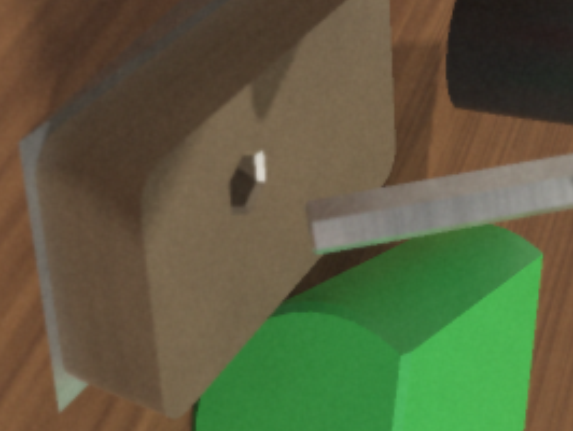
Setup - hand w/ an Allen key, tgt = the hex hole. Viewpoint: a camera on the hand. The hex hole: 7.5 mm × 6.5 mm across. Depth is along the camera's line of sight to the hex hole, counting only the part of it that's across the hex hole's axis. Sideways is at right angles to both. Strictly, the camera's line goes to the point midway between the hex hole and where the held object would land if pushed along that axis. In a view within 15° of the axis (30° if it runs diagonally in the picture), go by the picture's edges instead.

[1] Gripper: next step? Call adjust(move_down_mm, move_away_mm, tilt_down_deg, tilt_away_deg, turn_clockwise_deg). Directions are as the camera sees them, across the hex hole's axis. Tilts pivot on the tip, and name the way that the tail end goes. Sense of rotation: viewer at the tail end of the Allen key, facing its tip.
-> adjust(-3.1, 3.8, 26, -28, -15)

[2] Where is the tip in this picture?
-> (308, 228)

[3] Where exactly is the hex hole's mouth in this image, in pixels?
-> (247, 182)

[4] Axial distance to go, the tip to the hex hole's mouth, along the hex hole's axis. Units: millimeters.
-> 11.7 mm

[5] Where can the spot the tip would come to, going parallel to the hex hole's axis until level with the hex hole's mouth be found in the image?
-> (226, 203)

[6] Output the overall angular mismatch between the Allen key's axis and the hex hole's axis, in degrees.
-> 37.6 degrees
